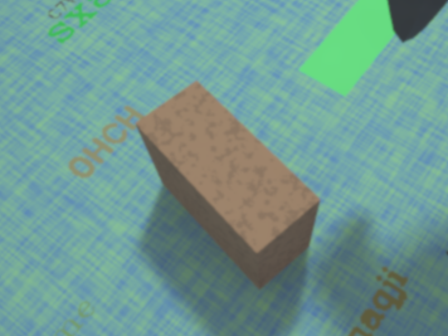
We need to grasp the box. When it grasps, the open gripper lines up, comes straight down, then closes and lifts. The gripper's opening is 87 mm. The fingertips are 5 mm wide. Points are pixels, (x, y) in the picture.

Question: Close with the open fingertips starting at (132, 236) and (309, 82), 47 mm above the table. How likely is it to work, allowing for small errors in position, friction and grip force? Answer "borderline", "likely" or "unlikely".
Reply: borderline
